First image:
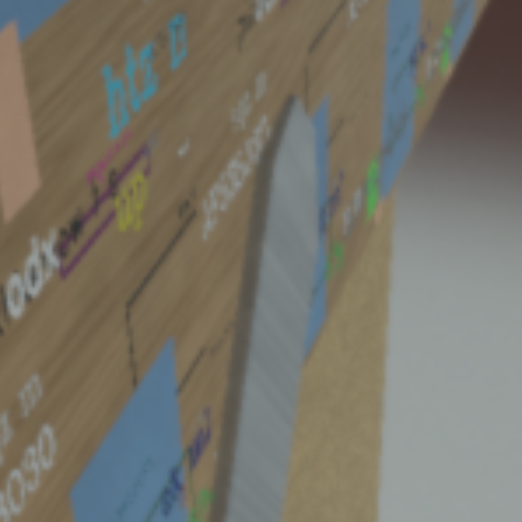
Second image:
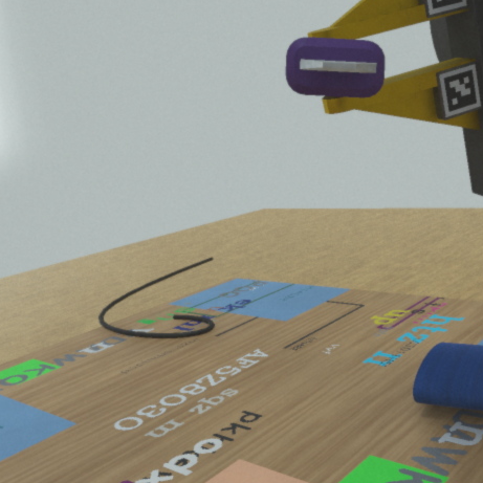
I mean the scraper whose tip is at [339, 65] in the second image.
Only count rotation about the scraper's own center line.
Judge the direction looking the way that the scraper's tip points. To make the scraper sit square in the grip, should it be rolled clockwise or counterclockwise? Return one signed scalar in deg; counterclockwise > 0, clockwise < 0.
-15
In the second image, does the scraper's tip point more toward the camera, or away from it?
toward
